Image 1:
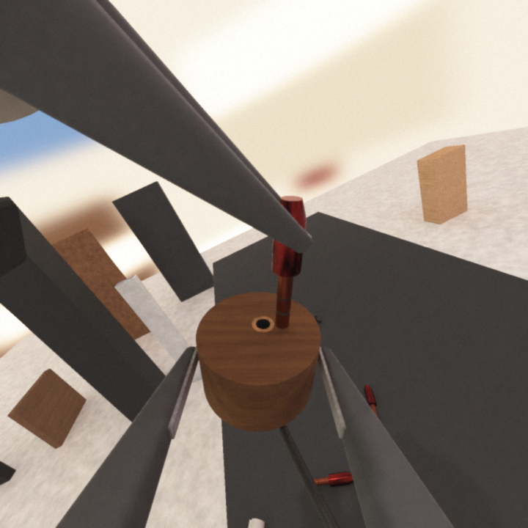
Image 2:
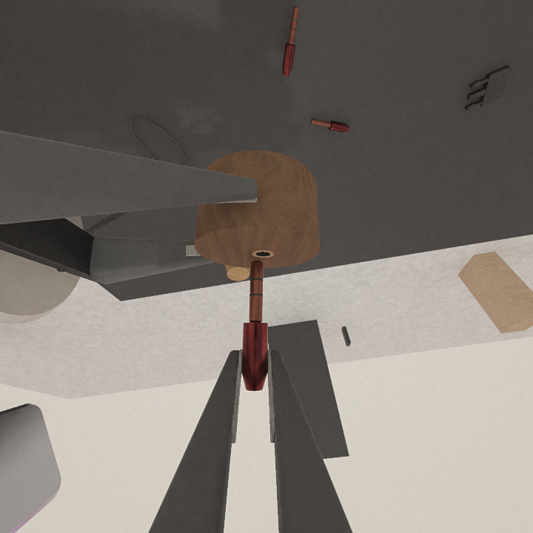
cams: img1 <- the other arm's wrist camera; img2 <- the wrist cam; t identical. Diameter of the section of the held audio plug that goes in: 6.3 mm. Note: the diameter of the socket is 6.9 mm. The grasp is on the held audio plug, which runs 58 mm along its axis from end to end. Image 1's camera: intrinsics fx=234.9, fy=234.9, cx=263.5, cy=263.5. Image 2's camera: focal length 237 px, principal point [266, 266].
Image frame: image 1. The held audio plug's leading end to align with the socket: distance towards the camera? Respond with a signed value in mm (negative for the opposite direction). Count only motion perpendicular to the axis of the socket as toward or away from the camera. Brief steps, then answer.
Image 1: leading end at [281, 325], socket at [263, 323]
Image 2: leading end at [256, 261], socket at [263, 254]
Let g be the gap along the axis, d the offset away from image 1's camera, and s the offset to the right in image 1
s ≈ 8.8 mm
In image 1 it looks -0.5 mm out along the axis: 0.73 g + 0.69 d - 0.04 s = -0.5
In image 2 it looks -3.0 mm across the axis (right is positive): 0.99 d - 0.16 s = -3.0
Solving: g = 1.3 mm, d = -1.6 mm
Answer: -1.6
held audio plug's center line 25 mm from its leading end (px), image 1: [285, 279]
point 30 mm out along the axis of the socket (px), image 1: [264, 269]
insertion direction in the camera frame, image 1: [-0.02, 0.87, 0.49]
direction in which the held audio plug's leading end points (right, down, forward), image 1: [-0.02, 0.87, 0.49]
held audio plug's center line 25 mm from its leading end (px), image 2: [255, 312]
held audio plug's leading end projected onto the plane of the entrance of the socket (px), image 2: [256, 259]
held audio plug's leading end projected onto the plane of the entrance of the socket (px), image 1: [281, 327]
